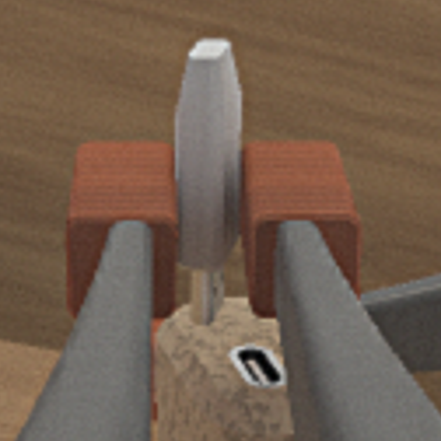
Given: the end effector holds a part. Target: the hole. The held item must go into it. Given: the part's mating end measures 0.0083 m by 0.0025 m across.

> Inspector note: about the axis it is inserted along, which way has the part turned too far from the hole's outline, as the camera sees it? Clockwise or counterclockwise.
clockwise
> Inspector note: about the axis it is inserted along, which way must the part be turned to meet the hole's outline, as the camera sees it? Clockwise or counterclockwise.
counterclockwise
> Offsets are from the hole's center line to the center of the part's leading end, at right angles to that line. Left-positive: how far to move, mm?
-6 mm
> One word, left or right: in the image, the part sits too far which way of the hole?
left
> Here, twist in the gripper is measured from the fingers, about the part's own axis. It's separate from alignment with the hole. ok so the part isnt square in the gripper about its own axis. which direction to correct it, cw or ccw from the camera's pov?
ccw
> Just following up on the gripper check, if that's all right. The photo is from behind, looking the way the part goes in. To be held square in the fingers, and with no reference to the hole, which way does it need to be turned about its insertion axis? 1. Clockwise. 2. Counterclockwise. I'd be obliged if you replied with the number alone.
2
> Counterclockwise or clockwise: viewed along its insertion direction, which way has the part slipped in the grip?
It has slipped clockwise in the grip.
